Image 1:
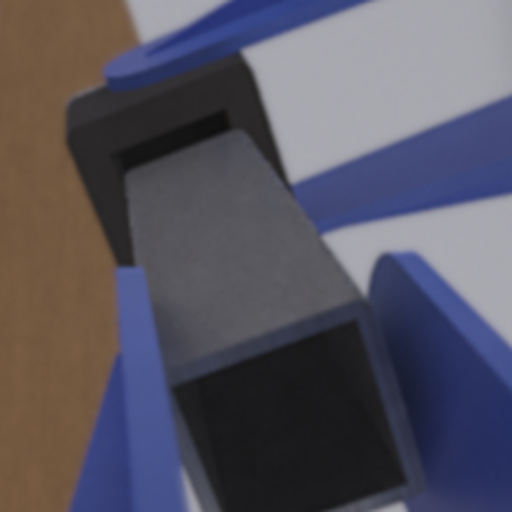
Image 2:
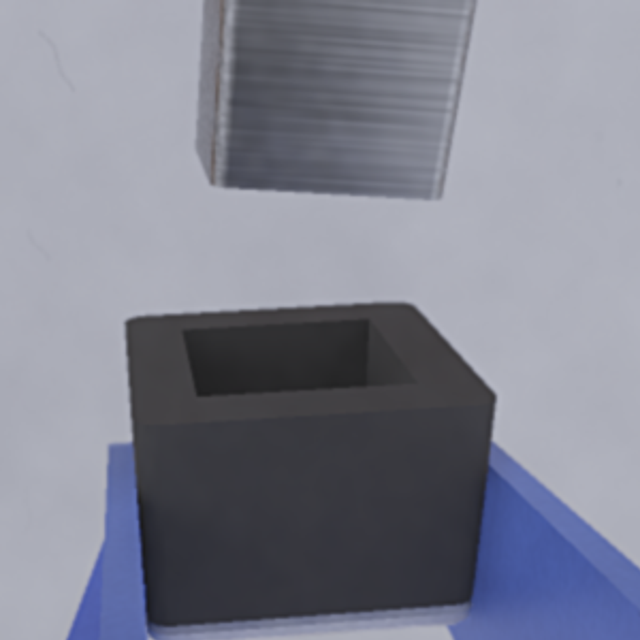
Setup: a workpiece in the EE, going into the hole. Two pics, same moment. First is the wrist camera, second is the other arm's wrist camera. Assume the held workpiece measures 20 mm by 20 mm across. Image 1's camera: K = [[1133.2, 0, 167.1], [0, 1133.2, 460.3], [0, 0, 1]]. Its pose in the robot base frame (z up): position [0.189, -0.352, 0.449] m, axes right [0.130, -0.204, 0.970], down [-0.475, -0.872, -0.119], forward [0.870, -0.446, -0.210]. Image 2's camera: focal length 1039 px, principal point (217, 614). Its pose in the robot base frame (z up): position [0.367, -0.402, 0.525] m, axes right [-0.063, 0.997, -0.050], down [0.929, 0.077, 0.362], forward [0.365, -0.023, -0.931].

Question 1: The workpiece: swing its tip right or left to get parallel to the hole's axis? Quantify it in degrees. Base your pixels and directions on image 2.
right, 6°
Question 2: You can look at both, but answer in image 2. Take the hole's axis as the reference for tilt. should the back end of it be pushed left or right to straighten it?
left
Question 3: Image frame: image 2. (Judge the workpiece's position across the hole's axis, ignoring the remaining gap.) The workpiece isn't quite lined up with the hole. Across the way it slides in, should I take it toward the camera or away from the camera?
away
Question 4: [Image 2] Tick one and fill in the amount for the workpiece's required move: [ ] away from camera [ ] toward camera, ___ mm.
Away from camera, 1.2 mm
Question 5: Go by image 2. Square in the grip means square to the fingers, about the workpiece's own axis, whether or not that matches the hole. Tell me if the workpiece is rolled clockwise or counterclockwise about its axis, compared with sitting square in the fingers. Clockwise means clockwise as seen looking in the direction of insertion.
counterclockwise
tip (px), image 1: (204, 210)
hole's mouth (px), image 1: (188, 188)
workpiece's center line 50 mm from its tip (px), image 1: (242, 307)
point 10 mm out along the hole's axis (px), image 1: (194, 207)
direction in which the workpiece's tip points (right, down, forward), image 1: [-0.06, -0.43, 0.90]
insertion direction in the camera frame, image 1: [-0.08, -0.51, 0.86]
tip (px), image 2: (310, 171)
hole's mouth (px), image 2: (290, 354)
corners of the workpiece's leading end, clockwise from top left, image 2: (194, 146), (392, 158), (446, 201), (210, 187)
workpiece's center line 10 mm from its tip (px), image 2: (324, 47)
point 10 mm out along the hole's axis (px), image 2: (291, 252)
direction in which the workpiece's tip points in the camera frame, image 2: [-0.07, 0.84, 0.54]
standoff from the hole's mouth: 17.5 mm
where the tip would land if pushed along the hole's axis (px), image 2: (307, 358)
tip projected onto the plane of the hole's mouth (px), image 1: (193, 177)
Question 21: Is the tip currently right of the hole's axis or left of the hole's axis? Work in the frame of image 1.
right
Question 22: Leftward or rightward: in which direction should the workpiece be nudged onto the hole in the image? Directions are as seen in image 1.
Leftward
